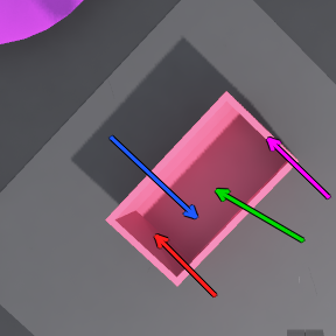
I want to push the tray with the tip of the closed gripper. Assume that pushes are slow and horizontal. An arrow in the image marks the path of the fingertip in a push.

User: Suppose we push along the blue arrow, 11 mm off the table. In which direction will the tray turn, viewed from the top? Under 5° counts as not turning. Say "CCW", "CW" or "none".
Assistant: CCW
